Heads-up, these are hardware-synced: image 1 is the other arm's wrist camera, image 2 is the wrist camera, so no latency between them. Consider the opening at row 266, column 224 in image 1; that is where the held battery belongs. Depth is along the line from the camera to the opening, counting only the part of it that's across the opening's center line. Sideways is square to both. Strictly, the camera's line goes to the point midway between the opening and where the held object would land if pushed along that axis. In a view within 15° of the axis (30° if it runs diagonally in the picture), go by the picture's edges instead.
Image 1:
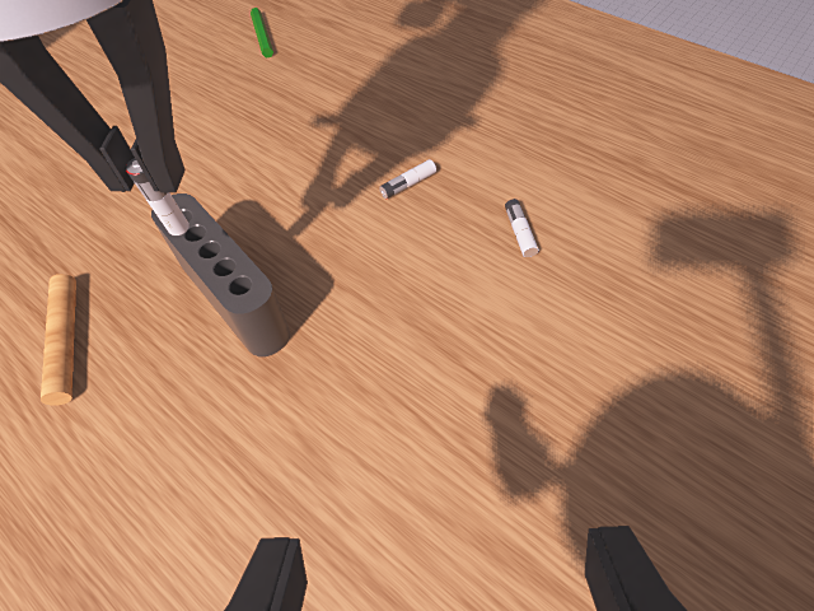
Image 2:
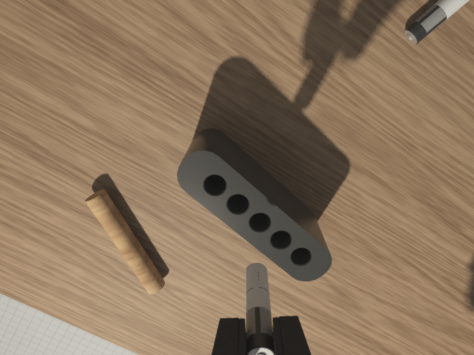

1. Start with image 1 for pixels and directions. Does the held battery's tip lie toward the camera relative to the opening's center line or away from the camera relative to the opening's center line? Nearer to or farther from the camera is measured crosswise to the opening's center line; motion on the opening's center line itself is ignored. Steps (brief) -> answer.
Image 1: leading end at (178, 227), opening at (224, 266)
Image 2: leading end at (256, 270), opening at (281, 240)
Let g be the gap along the axis, d the offset away from image 1's camera, and s the offset to the right in image 1
s ≈ -10.9 mm
In image 1 it looks 26.8 mm out along the axis: 0.67 g + 0.74 d + 0.02 s = 26.8
In image 2 it looks 12.3 mm out along the axis: 0.56 g - 0.74 d - 0.37 s = 12.3
Solving: g = 28.7 mm, d = 10.5 mm
So: away

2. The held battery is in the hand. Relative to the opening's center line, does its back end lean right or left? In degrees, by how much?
left, 3°

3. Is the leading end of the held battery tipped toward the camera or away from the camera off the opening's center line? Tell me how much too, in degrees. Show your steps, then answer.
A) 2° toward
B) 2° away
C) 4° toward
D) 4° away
Leading end at (178, 227)
30 mm back along its center line: (152, 187)
If it were straight, that would be at (153, 182)
The difference has a component of 3.0 px toward the camera
At about 1.46 px/mm, that's 3.0 / 1.46 = 2.1 mm
Its back end leans asin(2.1 / 30) = 4° that way, so its leading end points away from the camera
So: D

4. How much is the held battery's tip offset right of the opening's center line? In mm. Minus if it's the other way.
-10.9
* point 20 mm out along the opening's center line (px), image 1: (212, 242)
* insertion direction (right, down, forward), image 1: [0.02, 0.55, 0.83]
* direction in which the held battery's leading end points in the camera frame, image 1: [0.03, 0.48, 0.88]
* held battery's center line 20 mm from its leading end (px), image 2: (258, 303)
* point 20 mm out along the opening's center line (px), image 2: (285, 262)
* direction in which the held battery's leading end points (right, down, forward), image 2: [0.02, -0.46, 0.89]
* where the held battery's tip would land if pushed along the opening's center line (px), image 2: (254, 237)
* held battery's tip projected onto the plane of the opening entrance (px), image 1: (198, 262)
